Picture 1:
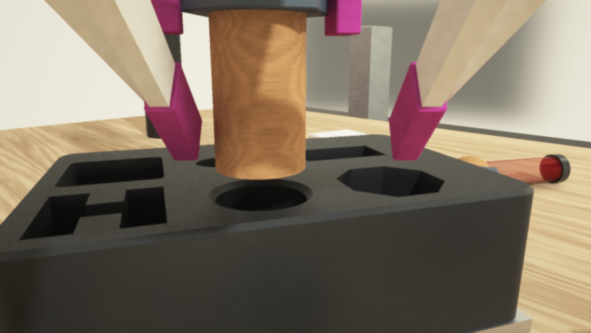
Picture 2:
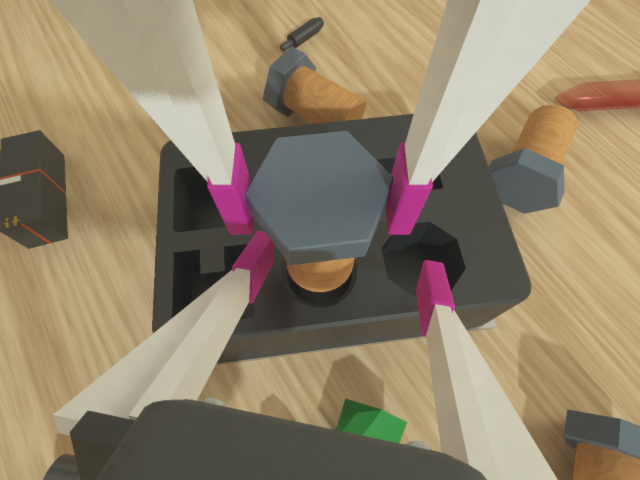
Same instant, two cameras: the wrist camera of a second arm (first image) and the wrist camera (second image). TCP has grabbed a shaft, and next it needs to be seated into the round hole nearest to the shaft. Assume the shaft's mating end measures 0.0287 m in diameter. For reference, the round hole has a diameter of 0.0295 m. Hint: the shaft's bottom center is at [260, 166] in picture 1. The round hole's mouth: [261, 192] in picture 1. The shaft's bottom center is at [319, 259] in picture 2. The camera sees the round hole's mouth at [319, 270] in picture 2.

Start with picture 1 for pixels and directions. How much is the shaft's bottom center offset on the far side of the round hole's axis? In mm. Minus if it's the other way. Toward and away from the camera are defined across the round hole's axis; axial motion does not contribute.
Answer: 2.0
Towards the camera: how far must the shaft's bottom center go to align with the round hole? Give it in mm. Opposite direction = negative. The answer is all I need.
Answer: 2.0
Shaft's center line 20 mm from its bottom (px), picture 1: [259, 104]
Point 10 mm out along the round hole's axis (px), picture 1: [260, 162]
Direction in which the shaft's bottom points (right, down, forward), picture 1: [0.00, 0.97, 0.25]
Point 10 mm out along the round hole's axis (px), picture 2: [319, 262]
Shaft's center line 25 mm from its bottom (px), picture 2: [319, 234]
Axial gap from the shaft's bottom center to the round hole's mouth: 8.1 mm
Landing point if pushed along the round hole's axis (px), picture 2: [319, 266]
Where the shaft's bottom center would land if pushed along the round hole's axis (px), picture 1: [261, 190]
